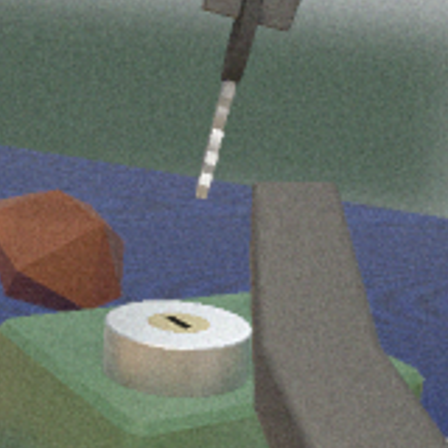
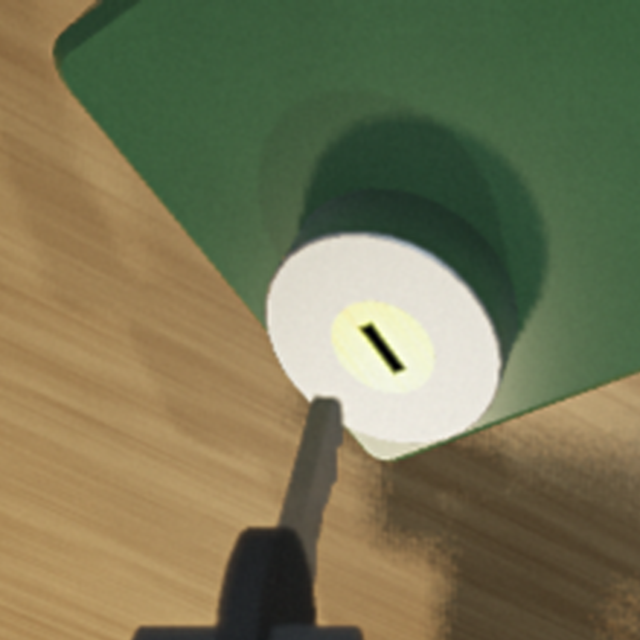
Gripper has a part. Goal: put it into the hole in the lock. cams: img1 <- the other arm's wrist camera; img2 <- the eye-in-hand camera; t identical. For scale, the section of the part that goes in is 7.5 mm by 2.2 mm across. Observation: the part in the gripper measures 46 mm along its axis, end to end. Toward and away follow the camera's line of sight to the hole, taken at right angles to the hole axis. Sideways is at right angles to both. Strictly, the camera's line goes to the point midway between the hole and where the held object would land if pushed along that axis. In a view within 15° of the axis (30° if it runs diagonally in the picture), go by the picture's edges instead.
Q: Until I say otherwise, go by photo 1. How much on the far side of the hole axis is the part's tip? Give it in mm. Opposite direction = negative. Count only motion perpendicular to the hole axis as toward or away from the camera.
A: +10
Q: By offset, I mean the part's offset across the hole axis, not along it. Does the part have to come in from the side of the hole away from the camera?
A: Yes
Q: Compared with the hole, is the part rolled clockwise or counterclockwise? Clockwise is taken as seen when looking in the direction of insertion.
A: clockwise
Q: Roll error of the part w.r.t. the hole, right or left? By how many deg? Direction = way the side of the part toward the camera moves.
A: left, 30 deg
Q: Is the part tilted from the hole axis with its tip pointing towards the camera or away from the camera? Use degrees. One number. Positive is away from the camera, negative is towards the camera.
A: -4
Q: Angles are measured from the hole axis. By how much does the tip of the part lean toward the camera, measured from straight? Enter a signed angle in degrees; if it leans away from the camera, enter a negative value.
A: 4°
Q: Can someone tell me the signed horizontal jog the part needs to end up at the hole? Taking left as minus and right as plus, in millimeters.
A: -2 mm
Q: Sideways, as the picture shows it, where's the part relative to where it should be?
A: Too far right
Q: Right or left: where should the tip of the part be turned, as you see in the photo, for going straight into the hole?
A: right
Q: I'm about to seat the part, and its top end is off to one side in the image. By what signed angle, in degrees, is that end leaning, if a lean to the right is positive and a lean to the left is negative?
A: 9°
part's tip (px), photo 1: (200, 197)
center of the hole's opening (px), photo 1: (178, 322)
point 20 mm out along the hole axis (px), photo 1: (186, 230)
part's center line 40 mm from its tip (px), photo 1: (247, 12)
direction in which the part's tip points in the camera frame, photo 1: [-0.25, 0.95, 0.17]
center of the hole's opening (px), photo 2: (383, 348)
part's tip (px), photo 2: (333, 408)
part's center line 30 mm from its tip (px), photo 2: (283, 606)
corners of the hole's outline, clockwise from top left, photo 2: (356, 327), (372, 319), (408, 369), (393, 375)
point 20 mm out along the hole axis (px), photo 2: (336, 448)
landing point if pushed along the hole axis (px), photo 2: (396, 278)
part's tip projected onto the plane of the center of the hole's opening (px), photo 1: (190, 308)
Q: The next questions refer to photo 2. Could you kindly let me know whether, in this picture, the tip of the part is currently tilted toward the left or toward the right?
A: The tip is tilted toward the left.
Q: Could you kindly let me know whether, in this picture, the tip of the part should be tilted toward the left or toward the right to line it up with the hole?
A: The tip should be tilted toward the right.
